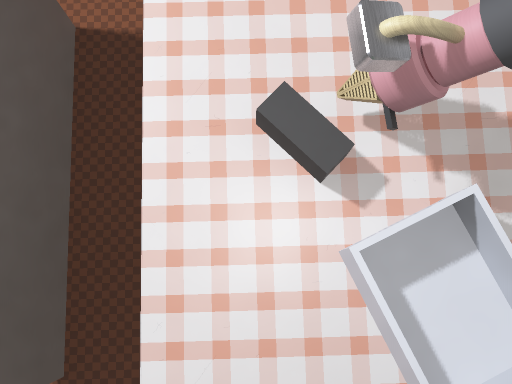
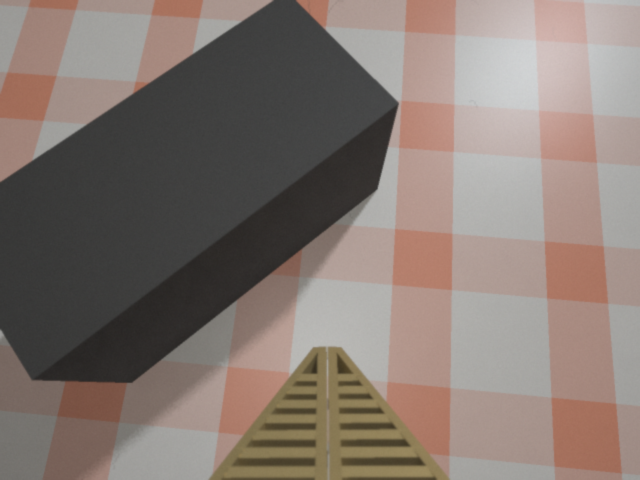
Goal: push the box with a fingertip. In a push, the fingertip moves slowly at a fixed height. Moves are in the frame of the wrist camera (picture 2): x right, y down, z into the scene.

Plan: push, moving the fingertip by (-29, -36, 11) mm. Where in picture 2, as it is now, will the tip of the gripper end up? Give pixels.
(208, 215)

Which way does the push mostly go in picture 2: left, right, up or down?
up

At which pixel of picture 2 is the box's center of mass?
(202, 203)

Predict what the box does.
It slides along with almost no turn.

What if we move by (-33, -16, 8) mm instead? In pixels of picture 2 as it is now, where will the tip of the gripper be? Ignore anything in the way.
(189, 297)

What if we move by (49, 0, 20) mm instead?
(512, 353)

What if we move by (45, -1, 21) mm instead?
(494, 348)
